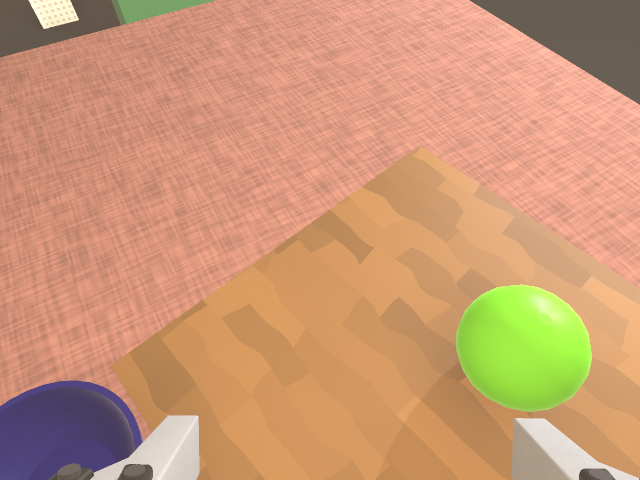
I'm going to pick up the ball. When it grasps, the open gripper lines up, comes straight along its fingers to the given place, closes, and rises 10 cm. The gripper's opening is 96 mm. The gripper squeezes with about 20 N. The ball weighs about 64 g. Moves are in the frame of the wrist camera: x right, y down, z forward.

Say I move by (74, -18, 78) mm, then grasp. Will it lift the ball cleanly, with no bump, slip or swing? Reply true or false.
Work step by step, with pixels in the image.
Open fingertips: (395, 332) and (593, 334)
Their height above the table: 32 mm
Way in: clear.
The fingers overlap it by 31 mm from their tips.
Width at the pads: 58 mm
Once gripped, the pads press on it about 5° from head-on.
Weight: about 64 g
Center of mass: (519, 346)
The pads can hold that.
Answer: true

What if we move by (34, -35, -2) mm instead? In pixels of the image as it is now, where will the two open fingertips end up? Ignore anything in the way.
(310, 331) and (630, 333)

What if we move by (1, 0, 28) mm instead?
(223, 410) and (483, 412)
